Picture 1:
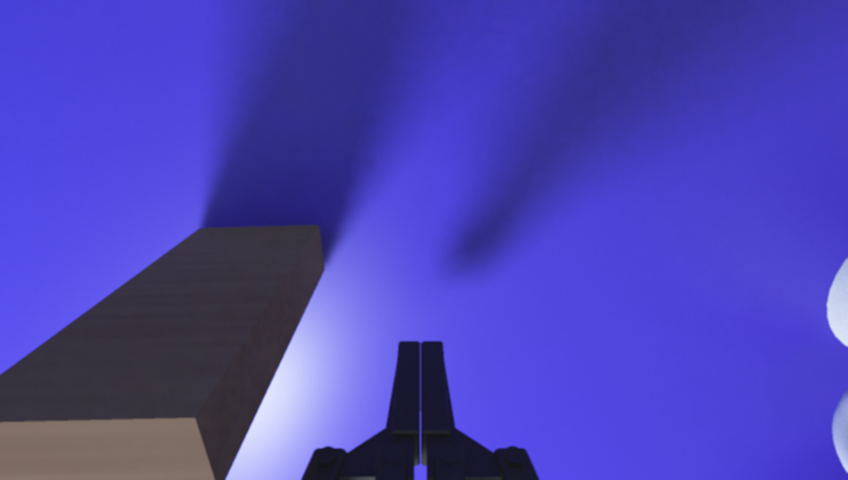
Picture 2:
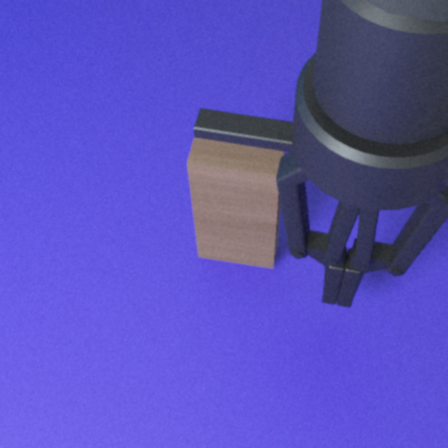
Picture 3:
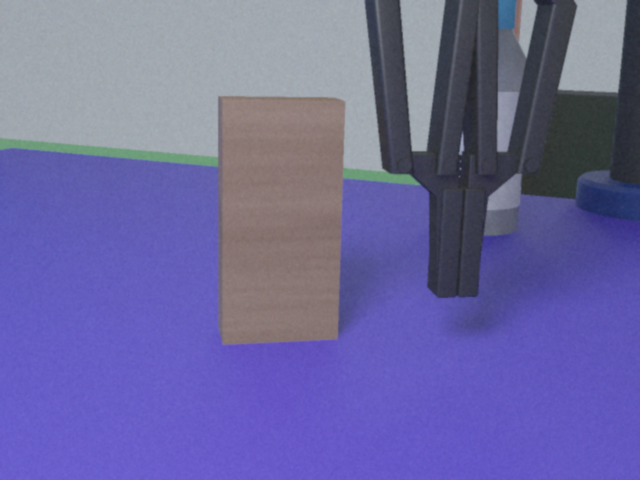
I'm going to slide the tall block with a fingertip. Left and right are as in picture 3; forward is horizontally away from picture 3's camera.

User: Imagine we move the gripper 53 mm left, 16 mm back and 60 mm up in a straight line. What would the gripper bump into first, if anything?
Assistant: Nothing
